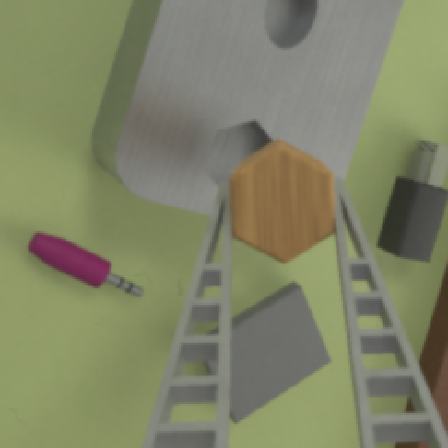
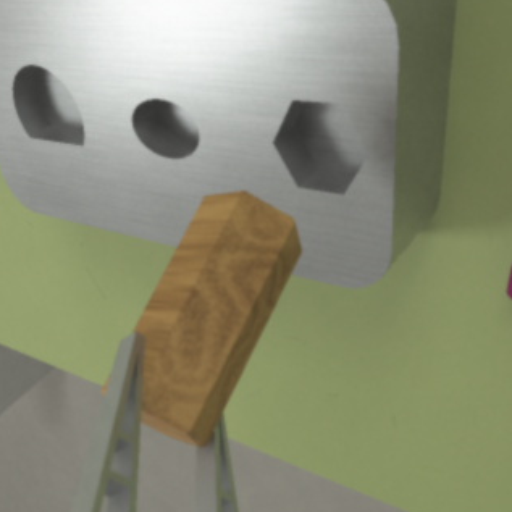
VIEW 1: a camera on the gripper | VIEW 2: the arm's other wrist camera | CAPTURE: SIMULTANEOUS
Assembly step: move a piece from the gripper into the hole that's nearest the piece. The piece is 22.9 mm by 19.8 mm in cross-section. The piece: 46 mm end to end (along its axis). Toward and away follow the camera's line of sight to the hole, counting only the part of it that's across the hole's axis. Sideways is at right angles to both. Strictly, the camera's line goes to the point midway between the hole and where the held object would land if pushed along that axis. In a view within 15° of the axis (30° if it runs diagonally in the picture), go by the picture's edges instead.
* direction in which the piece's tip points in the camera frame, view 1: [-0.01, -0.08, 1.00]
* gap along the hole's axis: 29 mm
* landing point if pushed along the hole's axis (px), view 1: (234, 162)
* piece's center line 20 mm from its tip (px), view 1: (280, 192)
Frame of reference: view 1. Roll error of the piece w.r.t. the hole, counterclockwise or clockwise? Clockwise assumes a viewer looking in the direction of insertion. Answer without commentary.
counterclockwise
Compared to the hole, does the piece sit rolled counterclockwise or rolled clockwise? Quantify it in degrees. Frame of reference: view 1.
20° counterclockwise
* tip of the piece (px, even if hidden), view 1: (279, 184)
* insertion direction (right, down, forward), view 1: [-0.44, -0.20, 0.88]
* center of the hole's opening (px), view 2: (318, 148)
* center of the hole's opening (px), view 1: (243, 160)
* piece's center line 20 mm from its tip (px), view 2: (211, 305)
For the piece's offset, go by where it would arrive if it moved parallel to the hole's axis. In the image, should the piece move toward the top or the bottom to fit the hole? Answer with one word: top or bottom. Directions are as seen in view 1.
top
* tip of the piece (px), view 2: (255, 220)
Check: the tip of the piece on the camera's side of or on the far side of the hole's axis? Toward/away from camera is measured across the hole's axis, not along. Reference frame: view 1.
camera's side
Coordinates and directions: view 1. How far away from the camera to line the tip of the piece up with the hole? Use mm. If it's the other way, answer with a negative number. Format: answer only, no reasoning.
2
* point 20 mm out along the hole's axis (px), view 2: (271, 190)
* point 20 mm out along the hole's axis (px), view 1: (273, 174)
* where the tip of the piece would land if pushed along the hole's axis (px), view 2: (324, 158)
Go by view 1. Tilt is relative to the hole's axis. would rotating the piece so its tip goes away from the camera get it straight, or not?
no
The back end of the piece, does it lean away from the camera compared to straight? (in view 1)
No
